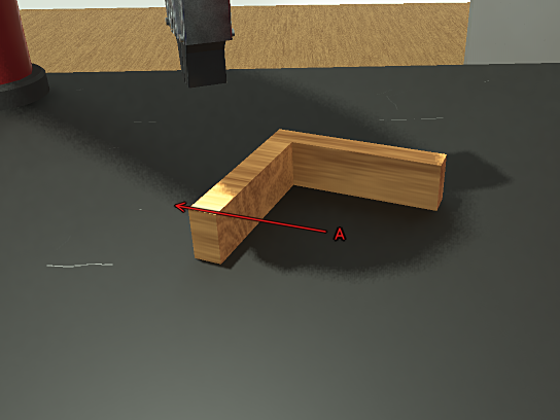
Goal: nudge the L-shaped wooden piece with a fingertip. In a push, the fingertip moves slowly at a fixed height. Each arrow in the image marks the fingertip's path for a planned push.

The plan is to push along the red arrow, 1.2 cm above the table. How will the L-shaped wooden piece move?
It slides, and turns clockwise by about 40° (seen from above).

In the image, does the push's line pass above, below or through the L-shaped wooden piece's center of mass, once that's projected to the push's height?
Below it

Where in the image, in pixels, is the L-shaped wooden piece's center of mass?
[307, 180]
